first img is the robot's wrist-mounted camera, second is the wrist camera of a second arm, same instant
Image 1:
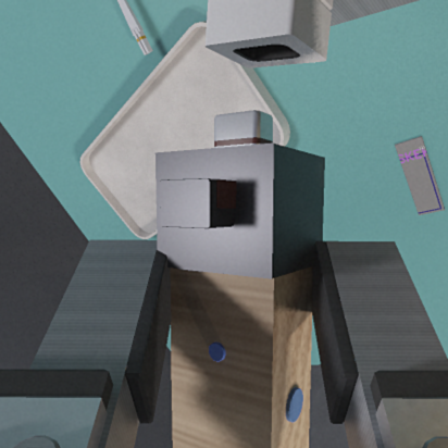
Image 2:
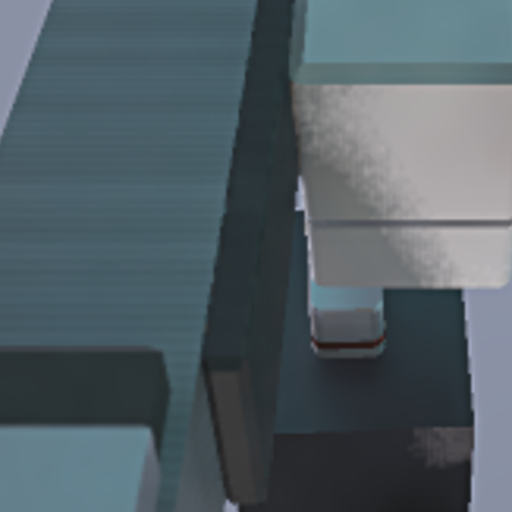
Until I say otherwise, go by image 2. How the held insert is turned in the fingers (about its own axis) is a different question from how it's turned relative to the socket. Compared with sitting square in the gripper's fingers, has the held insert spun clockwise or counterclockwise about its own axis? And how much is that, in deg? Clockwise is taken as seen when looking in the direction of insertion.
counterclockwise, 31.9°
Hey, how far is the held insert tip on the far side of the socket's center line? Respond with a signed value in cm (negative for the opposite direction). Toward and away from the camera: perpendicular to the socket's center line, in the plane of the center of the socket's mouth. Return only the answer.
0.0
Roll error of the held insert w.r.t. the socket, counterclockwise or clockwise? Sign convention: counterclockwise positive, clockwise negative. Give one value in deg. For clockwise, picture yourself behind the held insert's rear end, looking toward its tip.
-2.3
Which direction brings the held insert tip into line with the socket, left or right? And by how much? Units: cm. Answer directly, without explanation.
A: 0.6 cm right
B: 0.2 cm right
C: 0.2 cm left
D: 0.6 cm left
A
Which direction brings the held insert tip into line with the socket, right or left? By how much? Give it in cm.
right, 0.6 cm
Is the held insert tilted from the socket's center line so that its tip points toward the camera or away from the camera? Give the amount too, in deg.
away, 5.3°
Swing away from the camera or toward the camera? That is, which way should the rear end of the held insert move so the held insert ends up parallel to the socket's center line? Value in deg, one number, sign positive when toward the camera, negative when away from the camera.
-5.3
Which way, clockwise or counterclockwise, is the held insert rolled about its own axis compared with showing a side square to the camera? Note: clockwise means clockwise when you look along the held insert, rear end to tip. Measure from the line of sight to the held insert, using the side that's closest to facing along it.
counterclockwise
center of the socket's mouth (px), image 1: [266, 53]
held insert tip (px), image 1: [243, 115]
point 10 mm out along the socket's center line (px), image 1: [261, 110]
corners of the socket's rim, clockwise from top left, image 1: [230, 50], [282, 43], [302, 56], [252, 61]
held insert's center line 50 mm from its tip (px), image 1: [242, 384]
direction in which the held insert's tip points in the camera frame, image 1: [0.01, -0.99, -0.13]
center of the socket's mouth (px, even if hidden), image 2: [411, 184]
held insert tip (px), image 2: [346, 263]
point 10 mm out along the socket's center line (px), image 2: [411, 253]
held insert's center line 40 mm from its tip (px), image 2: [360, 492]
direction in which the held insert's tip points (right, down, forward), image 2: [0.00, -0.76, -0.65]
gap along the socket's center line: 1.2 cm
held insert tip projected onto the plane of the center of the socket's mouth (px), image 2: [340, 183]
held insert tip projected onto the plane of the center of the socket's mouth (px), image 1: [249, 43]
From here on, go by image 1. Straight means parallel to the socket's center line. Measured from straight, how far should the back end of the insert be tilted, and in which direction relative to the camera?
2.8°, away from the camera
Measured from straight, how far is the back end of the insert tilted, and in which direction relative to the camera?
2.8°, toward the camera
